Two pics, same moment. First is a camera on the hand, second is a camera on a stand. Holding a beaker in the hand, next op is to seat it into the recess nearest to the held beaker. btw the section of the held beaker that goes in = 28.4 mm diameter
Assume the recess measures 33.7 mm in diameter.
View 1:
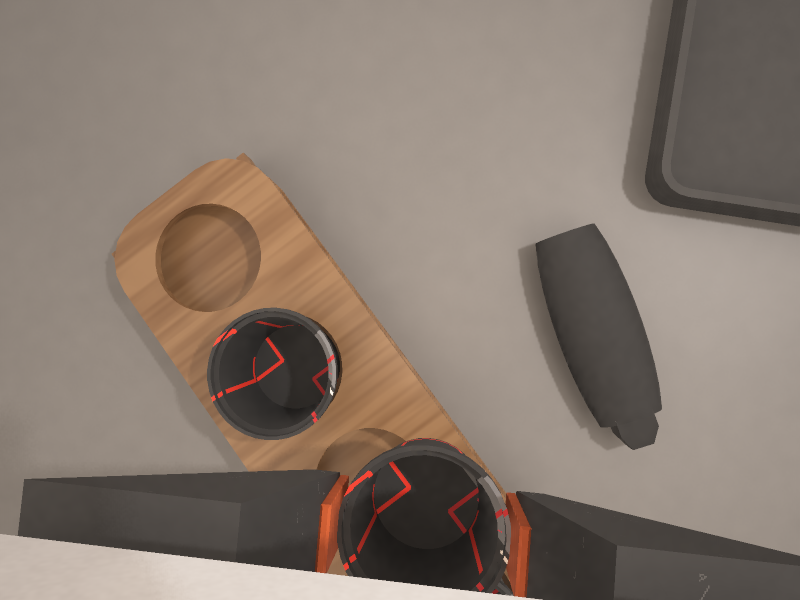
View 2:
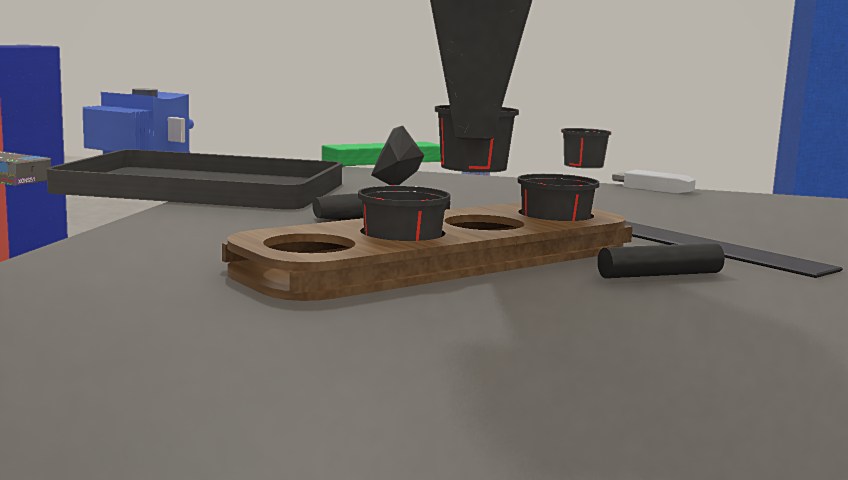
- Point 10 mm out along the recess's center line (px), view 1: (365, 496)
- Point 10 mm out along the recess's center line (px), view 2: (485, 198)

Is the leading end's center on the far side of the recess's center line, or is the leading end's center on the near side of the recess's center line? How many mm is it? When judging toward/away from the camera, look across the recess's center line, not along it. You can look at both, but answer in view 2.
16.5 mm to the far side

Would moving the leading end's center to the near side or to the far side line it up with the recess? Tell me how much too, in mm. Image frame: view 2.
16.5 mm to the near side
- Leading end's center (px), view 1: (426, 494)
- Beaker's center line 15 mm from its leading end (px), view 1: (424, 515)
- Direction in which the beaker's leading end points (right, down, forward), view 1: [0.07, 0.05, 1.00]
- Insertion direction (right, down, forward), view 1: [0.07, 0.05, 1.00]
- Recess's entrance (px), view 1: (370, 485)
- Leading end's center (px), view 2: (473, 167)
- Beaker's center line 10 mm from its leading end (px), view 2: (475, 144)
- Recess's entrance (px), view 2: (484, 222)
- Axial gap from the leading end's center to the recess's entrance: 20.4 mm
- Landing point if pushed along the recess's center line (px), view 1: (427, 472)
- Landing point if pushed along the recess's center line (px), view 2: (471, 214)

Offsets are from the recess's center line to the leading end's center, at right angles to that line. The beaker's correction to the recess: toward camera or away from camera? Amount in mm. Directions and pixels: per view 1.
Away from camera, 8.4 mm.

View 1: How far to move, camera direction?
8.4 mm away from the camera.
